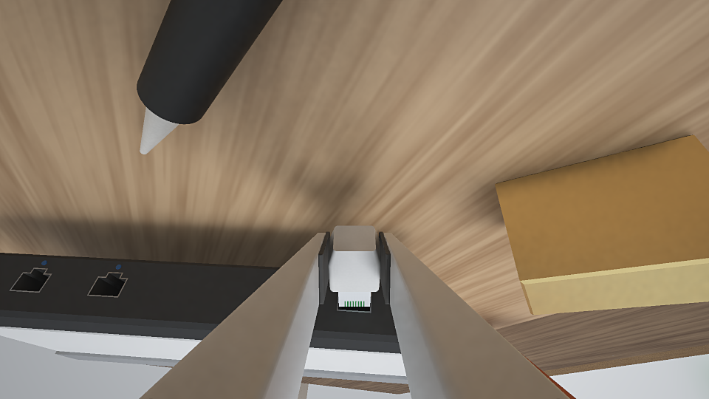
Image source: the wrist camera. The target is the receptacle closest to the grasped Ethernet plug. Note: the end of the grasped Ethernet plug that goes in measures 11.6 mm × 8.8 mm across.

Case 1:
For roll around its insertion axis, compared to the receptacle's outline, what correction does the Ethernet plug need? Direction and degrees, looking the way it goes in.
Clockwise 4°
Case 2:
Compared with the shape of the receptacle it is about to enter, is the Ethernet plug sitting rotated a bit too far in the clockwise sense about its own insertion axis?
No
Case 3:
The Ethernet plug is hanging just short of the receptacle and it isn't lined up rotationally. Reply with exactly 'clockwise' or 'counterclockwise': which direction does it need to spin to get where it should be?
clockwise
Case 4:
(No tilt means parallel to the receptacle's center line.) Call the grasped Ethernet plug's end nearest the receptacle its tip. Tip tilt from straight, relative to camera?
12° toward the camera.
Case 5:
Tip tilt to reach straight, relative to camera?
12° away from the camera.
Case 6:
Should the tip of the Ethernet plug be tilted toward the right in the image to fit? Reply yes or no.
yes
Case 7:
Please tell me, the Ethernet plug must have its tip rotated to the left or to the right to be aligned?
To the right.
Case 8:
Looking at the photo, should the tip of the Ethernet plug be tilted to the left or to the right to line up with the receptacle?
To the right.
